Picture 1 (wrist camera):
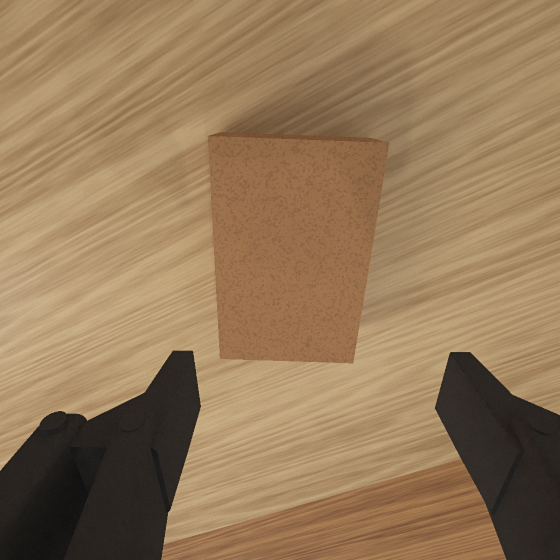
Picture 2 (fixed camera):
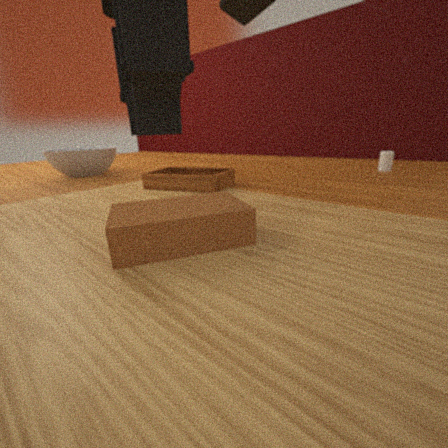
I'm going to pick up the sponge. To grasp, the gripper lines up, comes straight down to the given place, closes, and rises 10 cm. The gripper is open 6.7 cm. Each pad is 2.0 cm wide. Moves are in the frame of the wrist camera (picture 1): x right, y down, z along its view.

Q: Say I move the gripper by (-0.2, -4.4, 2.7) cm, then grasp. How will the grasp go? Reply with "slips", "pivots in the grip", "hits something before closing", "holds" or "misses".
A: misses

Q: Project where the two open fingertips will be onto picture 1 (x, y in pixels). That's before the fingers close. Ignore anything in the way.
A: (209, 232) and (399, 233)

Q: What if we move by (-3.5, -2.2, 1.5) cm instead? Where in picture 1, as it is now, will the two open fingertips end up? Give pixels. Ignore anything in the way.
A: (99, 297) and (309, 298)

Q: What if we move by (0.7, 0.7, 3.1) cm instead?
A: (237, 374) and (420, 375)
